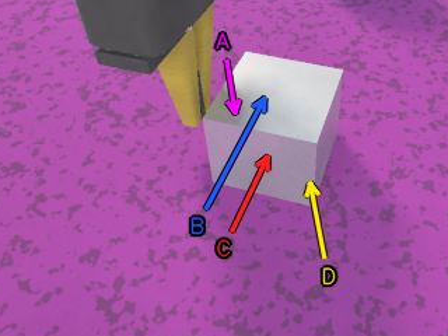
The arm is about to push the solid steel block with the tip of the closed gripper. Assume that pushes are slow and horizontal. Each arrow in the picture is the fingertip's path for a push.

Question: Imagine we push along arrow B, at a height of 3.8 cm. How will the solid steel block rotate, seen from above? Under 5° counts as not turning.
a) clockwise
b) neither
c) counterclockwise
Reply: a
